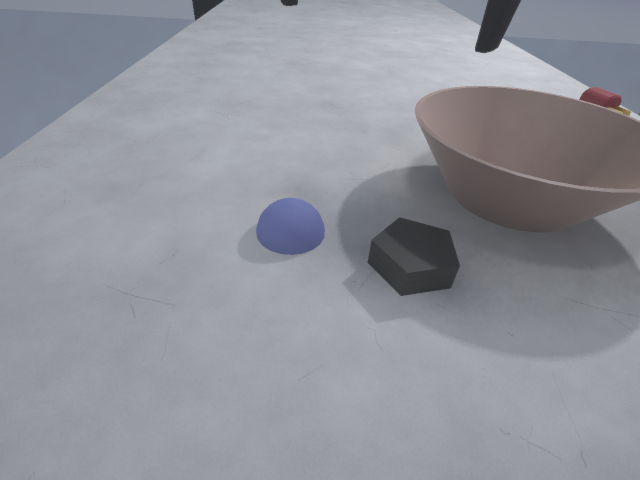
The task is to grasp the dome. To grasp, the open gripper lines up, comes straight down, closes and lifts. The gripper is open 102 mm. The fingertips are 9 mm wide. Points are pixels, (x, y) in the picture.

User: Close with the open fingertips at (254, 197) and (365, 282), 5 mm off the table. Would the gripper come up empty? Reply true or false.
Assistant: false

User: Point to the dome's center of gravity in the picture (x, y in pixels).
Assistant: (290, 221)
